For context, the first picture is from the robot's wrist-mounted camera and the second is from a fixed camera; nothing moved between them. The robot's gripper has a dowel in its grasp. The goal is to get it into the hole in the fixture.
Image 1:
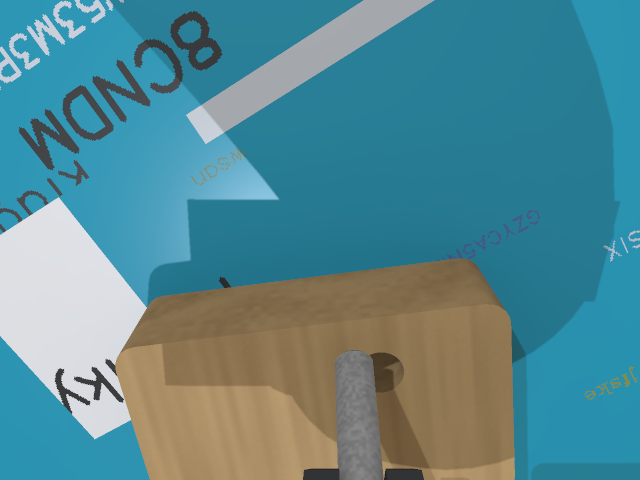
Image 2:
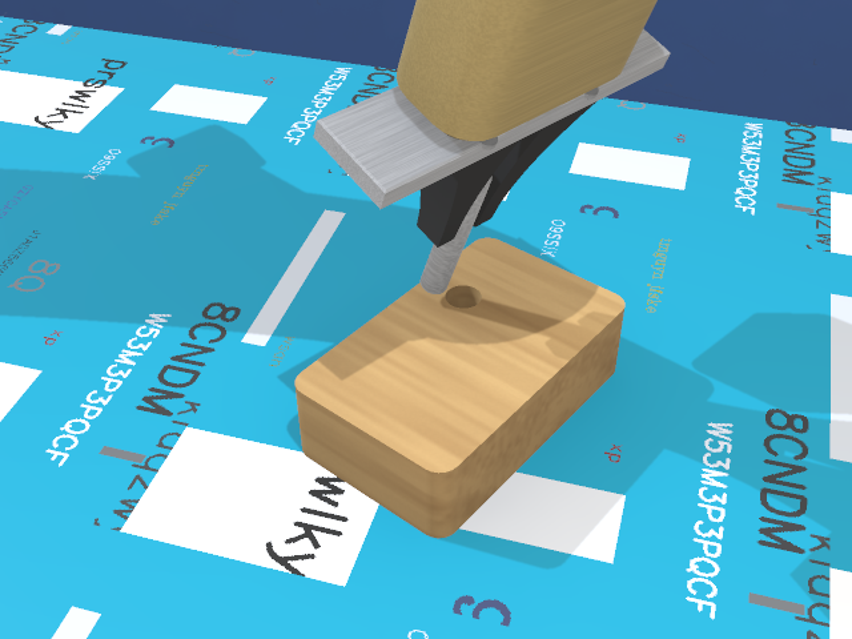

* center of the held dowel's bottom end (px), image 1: [353, 359]
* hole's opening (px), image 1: [380, 372]
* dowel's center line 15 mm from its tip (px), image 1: [357, 421]
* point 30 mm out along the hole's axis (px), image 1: [397, 471]
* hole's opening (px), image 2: [463, 296]
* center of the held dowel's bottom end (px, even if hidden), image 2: [433, 285]
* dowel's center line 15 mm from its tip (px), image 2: [445, 253]
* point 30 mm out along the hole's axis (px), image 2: [465, 211]
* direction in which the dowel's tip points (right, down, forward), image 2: [-0.23, 0.56, 0.79]
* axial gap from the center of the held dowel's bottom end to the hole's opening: 4.2 mm
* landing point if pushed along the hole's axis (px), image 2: [433, 296]
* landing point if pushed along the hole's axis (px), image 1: [352, 348]
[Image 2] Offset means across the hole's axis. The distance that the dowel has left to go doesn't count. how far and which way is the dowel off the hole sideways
8.9 mm left
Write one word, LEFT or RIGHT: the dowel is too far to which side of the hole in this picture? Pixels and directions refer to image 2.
LEFT
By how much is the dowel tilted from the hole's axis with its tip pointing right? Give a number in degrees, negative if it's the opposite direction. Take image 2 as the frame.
-14
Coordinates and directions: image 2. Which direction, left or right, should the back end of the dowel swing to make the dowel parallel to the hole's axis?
left
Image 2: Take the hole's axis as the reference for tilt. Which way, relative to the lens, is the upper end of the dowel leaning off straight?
Toward the lens
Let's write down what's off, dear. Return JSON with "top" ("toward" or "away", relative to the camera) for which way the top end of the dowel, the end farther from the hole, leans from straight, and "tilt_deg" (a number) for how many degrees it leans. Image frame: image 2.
{"top": "toward", "tilt_deg": 14}
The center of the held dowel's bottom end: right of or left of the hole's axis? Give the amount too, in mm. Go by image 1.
5.4 mm left
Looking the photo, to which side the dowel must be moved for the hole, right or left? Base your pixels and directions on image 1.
Right
